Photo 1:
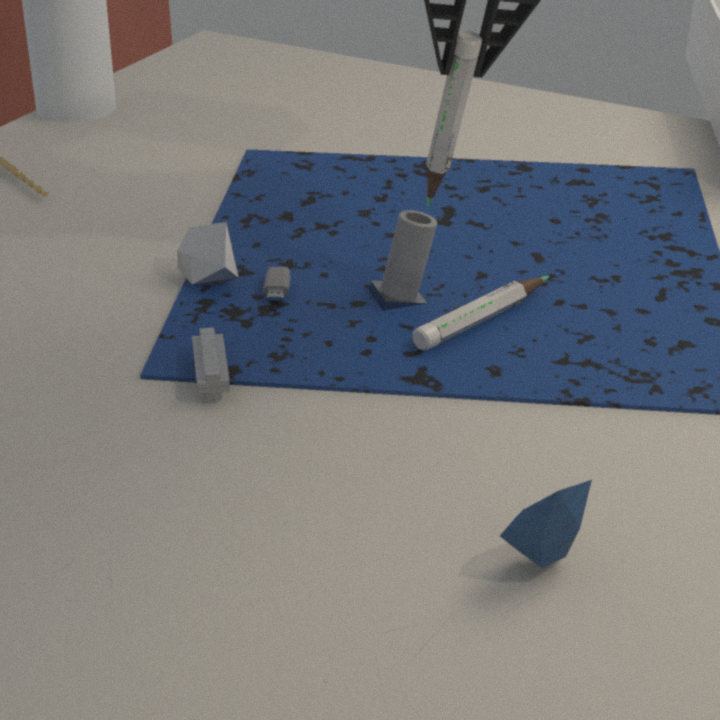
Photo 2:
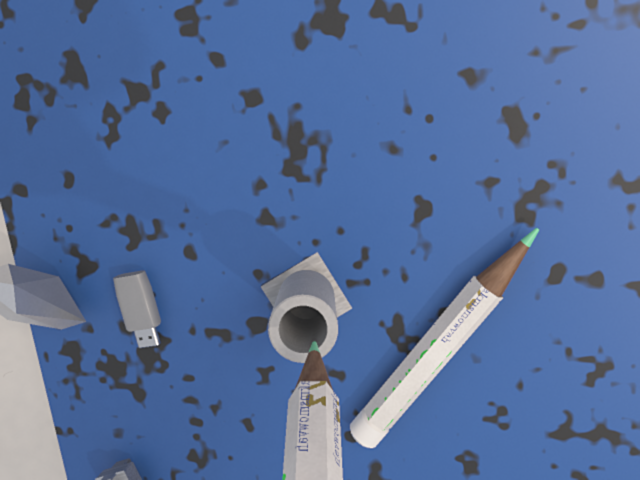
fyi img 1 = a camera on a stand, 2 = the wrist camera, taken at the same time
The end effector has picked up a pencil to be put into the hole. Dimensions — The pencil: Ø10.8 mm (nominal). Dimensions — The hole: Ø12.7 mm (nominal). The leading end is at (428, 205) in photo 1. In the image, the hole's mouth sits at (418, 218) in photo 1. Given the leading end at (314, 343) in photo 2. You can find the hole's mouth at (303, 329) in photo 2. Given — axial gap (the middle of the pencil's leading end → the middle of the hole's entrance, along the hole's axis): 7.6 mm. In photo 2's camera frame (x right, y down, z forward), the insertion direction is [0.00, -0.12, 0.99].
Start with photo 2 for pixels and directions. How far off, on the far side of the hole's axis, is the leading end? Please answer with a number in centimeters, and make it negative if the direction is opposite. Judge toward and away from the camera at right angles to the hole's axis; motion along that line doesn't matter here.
0.1

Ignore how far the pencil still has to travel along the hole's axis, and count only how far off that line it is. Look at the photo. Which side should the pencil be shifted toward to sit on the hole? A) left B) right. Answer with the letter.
A

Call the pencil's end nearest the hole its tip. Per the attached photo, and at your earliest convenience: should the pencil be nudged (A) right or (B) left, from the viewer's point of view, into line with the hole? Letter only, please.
B

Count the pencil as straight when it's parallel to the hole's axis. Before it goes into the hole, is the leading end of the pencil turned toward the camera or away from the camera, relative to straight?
toward

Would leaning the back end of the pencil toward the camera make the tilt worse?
No

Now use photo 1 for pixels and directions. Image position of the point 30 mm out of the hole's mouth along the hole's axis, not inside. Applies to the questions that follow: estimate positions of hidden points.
(434, 158)

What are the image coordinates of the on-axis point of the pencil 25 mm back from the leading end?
(439, 161)

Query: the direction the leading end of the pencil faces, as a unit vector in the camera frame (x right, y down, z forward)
[-0.15, 0.71, 0.69]

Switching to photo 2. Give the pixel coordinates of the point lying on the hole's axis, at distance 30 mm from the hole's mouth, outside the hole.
(299, 367)

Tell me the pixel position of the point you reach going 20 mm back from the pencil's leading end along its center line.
(313, 393)

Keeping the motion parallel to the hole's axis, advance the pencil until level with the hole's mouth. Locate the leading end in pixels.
(314, 335)

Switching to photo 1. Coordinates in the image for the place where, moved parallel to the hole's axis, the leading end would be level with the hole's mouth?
(424, 220)

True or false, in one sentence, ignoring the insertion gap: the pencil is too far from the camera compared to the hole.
False, it is not too far from the camera.

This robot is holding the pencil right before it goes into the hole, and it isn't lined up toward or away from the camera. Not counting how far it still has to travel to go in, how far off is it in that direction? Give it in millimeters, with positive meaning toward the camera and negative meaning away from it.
+2 mm

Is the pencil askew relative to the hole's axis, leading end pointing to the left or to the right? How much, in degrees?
1.0 deg right

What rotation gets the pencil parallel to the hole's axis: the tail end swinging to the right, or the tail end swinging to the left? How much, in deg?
1.0 deg right
